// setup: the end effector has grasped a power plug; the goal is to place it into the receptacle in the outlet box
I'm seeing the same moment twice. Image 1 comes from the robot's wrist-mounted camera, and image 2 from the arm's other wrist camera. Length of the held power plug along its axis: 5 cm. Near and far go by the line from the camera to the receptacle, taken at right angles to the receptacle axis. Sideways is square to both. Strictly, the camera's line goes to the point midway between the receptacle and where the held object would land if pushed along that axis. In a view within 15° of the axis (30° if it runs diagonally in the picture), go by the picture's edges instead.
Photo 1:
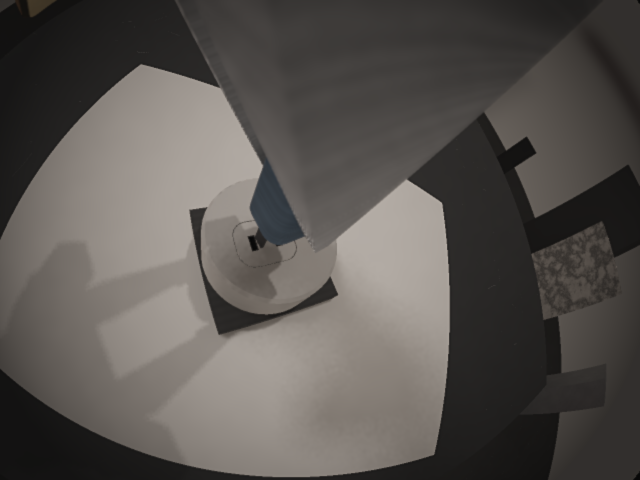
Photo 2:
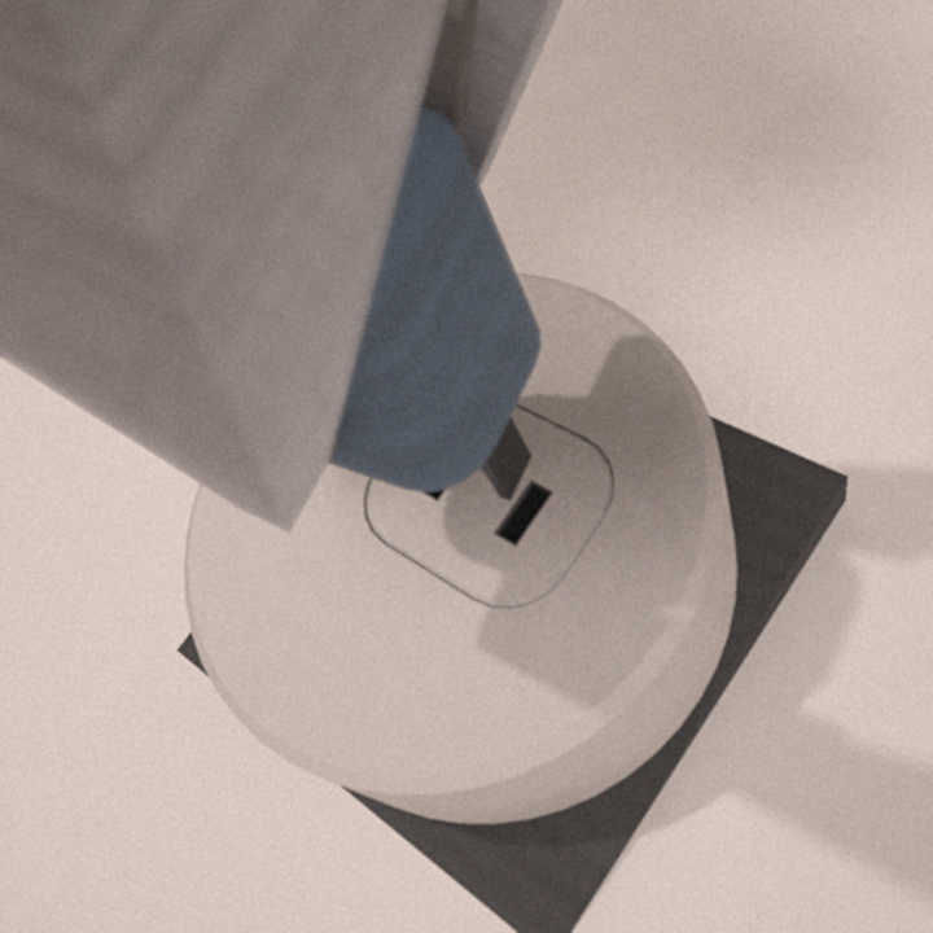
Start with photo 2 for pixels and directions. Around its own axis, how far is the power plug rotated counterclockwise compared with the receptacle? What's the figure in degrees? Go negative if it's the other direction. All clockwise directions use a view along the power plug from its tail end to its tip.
10.0

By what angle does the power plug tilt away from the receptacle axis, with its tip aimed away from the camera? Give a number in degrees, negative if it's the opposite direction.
0.0

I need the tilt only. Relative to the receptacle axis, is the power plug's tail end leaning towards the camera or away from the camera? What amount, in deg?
0.0 degrees

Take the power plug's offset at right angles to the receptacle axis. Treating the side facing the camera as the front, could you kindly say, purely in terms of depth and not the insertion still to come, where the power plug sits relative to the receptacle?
Behind it

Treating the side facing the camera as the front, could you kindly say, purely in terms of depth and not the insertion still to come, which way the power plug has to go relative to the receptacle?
Toward the front

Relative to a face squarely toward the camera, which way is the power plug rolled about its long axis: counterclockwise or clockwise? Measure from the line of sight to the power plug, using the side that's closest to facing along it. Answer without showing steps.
Counterclockwise
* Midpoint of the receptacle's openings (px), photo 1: (265, 240)
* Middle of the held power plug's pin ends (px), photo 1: (270, 238)
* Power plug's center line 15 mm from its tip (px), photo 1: (278, 222)
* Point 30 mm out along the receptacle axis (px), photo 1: (282, 206)
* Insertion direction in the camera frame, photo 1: [-0.40, 0.46, 0.79]
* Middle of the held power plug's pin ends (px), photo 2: (472, 463)
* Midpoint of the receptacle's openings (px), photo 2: (483, 490)
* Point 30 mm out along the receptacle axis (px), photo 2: (398, 364)
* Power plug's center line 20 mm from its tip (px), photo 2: (416, 380)
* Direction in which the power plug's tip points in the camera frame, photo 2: [0.30, 0.44, 0.84]
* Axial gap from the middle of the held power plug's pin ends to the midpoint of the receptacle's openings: 0.45 cm
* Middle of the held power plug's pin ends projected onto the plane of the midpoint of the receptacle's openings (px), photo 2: (482, 479)
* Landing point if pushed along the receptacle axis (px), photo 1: (268, 242)
